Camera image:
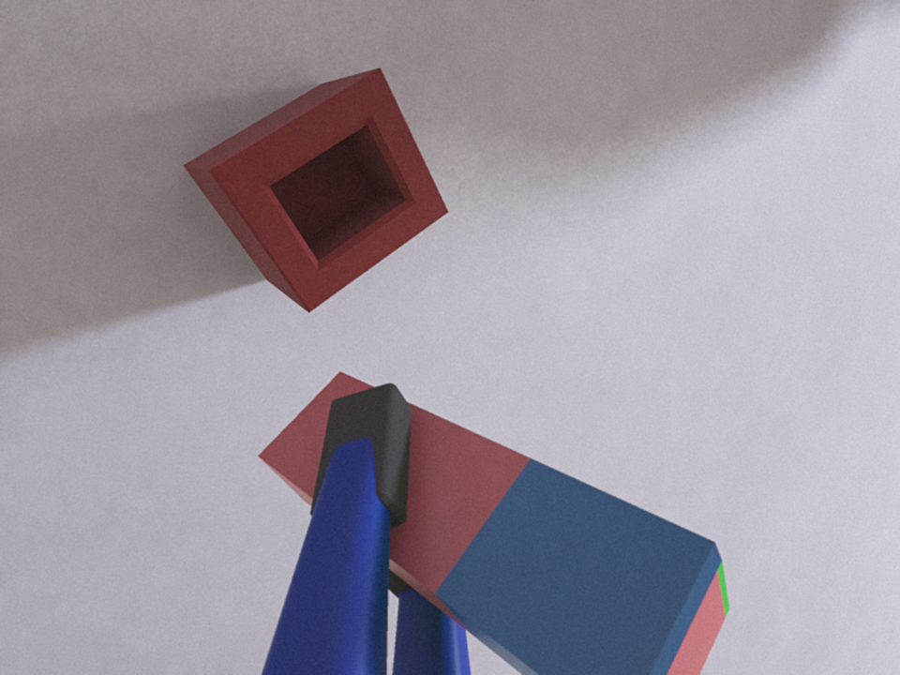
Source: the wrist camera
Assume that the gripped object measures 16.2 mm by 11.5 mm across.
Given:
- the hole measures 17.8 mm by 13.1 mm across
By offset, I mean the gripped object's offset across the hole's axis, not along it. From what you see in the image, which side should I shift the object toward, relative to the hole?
The right
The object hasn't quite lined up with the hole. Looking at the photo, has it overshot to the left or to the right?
It has overshot to the left.
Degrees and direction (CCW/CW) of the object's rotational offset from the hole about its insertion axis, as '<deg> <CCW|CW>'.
2 CCW
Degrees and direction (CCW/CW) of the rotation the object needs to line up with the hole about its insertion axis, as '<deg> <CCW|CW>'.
2 CW
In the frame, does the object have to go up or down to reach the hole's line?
It has to go up in the frame.
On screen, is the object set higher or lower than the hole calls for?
lower
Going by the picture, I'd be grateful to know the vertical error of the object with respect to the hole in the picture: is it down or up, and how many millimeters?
Down, 33.3 mm
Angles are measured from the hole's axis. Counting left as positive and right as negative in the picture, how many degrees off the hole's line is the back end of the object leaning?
-13°
